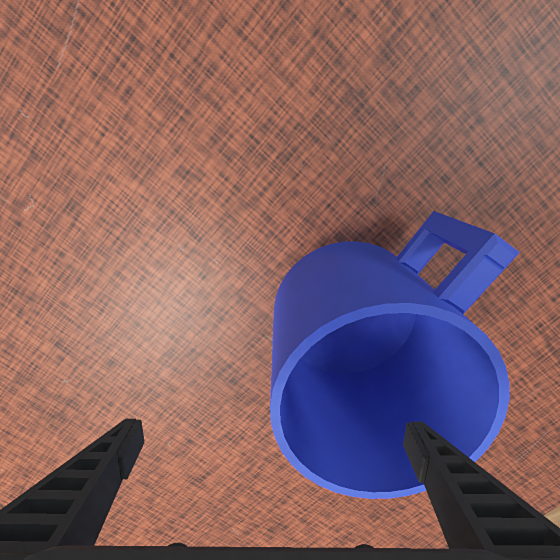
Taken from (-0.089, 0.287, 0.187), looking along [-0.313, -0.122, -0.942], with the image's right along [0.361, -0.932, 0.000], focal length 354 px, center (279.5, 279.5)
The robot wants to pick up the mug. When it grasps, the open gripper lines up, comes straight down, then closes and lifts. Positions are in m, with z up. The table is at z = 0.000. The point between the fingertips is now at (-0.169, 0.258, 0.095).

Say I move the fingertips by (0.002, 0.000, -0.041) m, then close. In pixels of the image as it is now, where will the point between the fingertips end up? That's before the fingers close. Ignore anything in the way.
(278, 358)

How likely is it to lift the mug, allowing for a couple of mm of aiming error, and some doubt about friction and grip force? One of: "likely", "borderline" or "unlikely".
likely

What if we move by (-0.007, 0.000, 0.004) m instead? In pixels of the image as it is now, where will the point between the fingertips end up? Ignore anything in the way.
(266, 456)

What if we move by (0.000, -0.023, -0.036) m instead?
(326, 385)

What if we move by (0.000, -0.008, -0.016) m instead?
(293, 404)

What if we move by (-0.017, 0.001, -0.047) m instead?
(261, 383)

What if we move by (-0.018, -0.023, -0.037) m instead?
(309, 415)

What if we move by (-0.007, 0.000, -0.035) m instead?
(269, 383)

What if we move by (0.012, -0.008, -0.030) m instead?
(304, 359)

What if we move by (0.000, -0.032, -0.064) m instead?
(334, 355)
